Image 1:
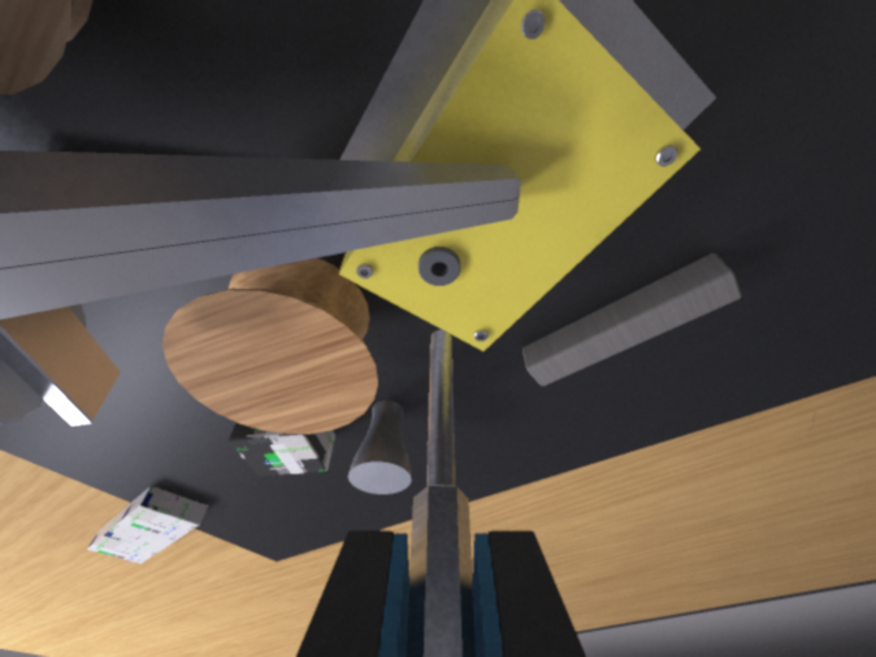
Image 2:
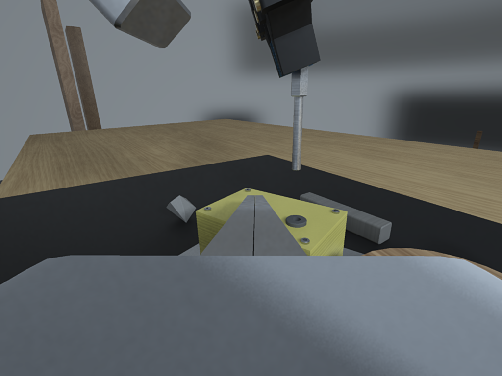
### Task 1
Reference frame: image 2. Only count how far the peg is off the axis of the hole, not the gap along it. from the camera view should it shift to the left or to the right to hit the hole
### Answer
to the right
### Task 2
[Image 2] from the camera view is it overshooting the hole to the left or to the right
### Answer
to the left
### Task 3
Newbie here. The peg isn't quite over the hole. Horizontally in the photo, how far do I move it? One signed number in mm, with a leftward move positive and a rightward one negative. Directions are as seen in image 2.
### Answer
-1 mm
